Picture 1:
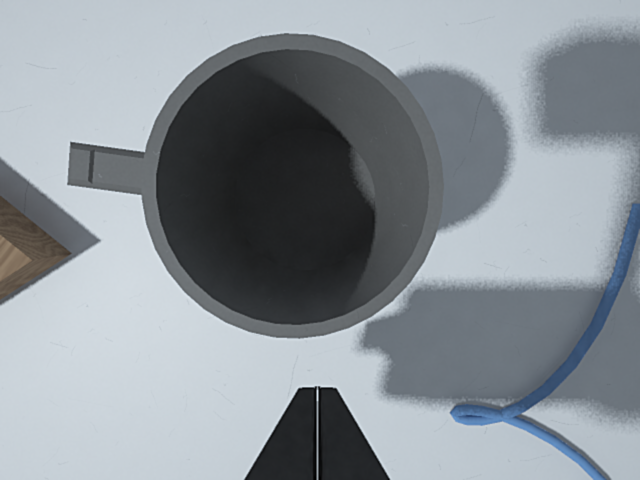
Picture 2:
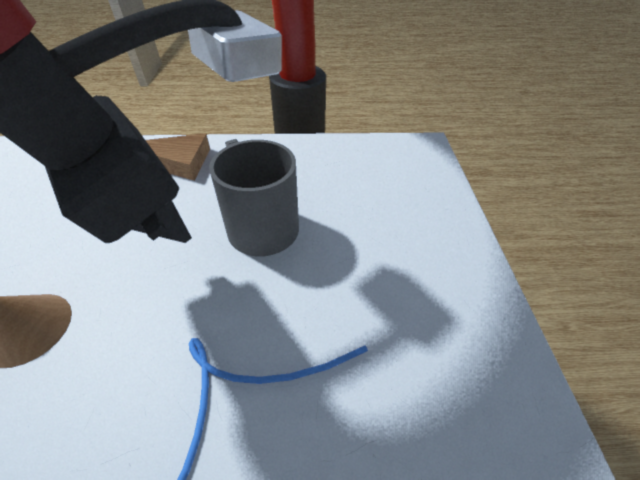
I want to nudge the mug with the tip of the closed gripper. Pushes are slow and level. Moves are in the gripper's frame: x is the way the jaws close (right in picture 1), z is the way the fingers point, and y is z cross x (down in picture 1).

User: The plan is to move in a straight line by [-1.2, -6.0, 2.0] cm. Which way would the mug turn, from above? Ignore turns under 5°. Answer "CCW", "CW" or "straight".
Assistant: straight

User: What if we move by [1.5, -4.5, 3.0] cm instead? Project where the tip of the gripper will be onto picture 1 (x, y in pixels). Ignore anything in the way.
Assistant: [354, 248]

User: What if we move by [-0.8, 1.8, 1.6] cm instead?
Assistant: [298, 392]

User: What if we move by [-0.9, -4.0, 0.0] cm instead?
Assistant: [290, 302]
